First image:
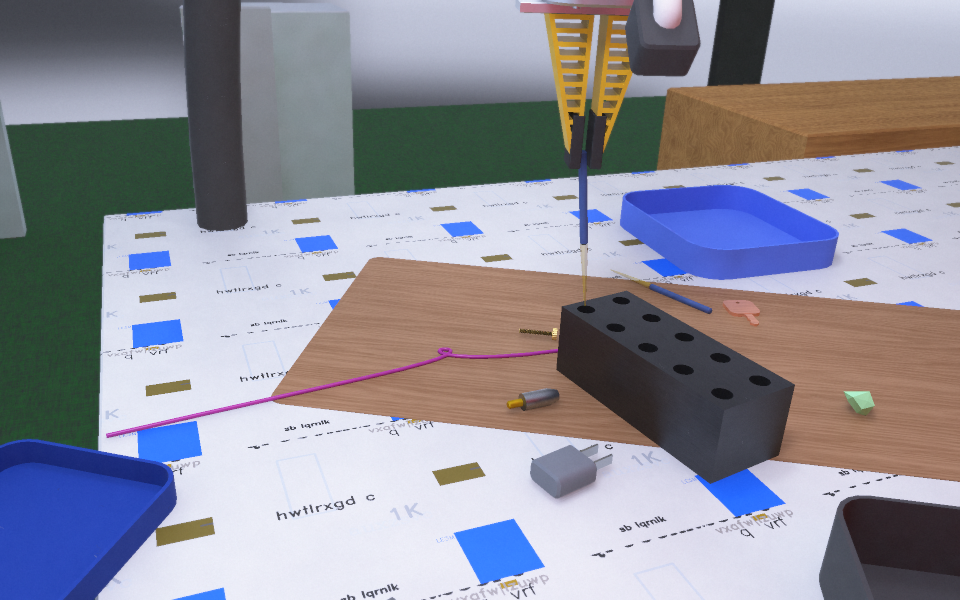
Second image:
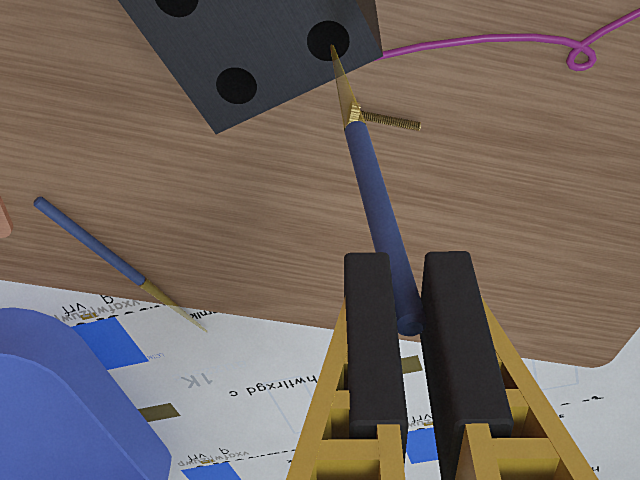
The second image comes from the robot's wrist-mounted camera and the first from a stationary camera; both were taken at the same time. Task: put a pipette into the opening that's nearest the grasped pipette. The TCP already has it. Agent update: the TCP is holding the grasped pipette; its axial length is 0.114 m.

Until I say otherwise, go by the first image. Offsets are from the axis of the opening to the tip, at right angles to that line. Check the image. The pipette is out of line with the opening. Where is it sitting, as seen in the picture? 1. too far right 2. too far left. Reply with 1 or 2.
2
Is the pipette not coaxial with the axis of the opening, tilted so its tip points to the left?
No
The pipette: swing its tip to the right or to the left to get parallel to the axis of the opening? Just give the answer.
Left
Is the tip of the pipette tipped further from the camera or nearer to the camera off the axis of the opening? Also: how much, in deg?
3° further
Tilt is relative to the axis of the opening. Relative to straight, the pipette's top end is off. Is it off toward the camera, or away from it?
toward
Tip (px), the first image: [584, 305]
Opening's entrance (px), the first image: [586, 309]
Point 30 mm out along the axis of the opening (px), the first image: [590, 270]
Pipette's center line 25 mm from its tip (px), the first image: [584, 274]
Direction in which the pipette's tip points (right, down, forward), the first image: [0.07, 0.89, 0.45]
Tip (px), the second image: [331, 46]
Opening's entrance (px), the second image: [328, 41]
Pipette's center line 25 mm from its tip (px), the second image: [343, 85]
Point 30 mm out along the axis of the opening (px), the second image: [328, 90]
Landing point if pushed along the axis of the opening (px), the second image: [331, 42]
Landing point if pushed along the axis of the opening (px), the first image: [584, 309]
